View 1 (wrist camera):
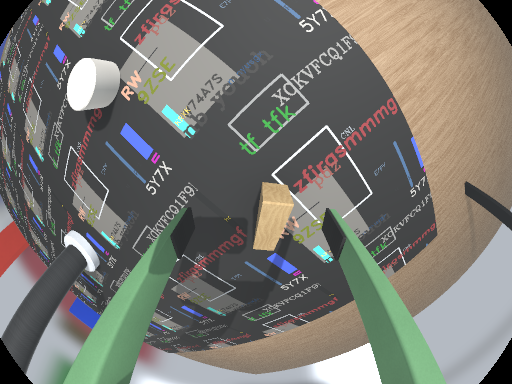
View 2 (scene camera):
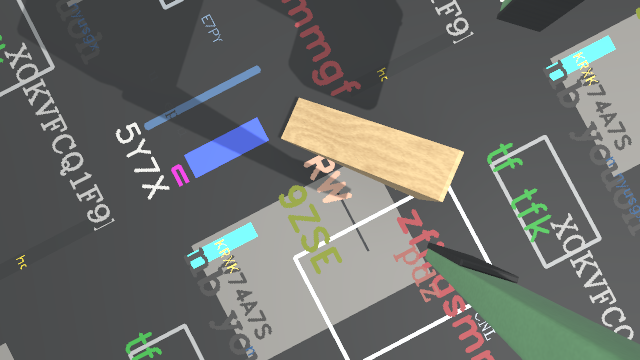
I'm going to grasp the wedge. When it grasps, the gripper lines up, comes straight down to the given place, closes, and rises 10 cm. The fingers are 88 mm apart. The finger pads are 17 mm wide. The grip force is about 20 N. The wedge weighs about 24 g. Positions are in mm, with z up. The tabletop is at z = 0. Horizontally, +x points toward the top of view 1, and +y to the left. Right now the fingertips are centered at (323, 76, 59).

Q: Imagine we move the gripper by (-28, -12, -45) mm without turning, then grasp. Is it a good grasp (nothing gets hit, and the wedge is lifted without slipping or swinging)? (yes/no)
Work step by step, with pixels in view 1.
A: Open fingertips: (224, 217) and (316, 217)
Their height above the table: 14 mm
Way in: clear.
The fingers overlap it by 16 mm from their tips.
Width at the pads: 25 mm
Once gripped, the pads press on it head-on.
Weight: about 24 g
Center of mass: (271, 217), 1 mm horizontally from the middle of where it's gripped
The pads can hold that.
Answer: yes

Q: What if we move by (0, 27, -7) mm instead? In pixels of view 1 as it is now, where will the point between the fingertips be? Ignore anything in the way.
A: (220, 212)

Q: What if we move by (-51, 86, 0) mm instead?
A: (161, 262)

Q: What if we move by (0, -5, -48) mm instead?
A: (264, 189)

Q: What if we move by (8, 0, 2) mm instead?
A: (258, 210)

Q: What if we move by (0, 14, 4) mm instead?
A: (235, 222)

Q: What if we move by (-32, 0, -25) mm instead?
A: (258, 233)

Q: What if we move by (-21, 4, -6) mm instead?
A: (252, 238)

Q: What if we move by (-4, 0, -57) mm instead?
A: (258, 189)
